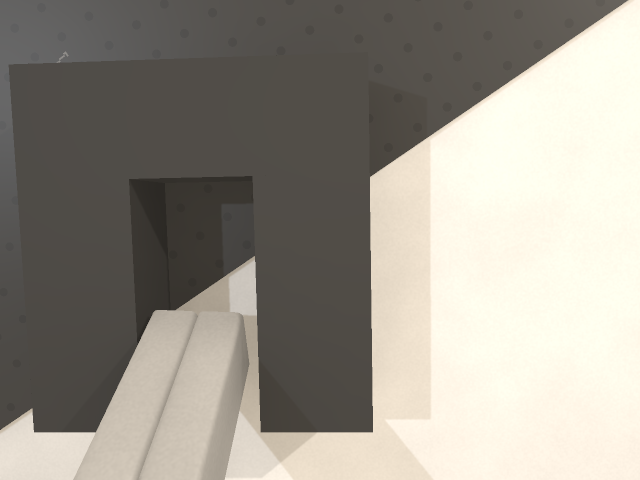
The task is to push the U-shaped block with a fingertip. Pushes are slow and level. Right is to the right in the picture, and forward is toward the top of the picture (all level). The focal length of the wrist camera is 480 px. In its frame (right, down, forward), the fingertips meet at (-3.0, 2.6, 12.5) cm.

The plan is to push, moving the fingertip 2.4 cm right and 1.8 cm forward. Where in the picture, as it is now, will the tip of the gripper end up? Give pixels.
(296, 269)

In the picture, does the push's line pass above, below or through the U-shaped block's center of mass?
Below it

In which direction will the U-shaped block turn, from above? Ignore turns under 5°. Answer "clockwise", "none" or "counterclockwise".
counterclockwise

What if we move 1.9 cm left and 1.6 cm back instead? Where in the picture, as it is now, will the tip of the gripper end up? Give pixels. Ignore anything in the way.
(133, 396)

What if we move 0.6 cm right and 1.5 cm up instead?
(210, 356)

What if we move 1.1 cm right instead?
(245, 338)

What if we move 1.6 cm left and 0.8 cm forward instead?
(142, 308)

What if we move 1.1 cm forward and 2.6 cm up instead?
(166, 319)

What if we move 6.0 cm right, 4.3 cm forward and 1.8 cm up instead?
(454, 165)
